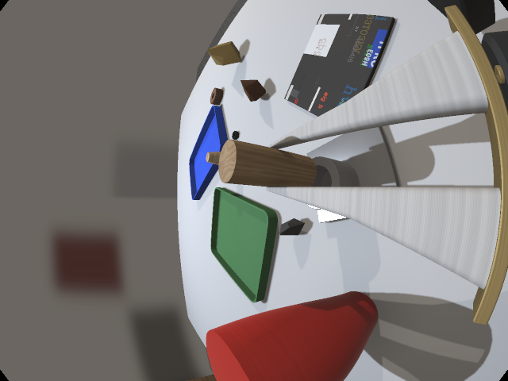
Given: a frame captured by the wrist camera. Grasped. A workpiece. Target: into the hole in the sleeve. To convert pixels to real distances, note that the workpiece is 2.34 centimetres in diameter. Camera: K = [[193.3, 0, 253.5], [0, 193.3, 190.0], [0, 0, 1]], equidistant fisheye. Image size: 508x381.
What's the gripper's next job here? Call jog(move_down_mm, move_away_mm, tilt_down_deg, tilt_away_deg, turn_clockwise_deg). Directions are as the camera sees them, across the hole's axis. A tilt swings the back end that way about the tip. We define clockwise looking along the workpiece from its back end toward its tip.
jog(5.7, -8.2, 2, -1, 0)

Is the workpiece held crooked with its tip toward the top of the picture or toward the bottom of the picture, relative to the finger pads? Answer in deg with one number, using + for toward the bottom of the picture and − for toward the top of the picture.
2
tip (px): [303, 173]
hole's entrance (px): [317, 182]
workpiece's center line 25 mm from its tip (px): [275, 168]
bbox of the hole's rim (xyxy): [304, 165, 331, 200]
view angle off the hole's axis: 40 degrees
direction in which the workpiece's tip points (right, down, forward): [0.86, 0.06, 0.51]
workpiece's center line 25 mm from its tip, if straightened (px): [275, 169]
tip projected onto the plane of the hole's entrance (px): [309, 173]
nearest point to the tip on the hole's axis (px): [311, 182]
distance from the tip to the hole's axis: 10.0 mm
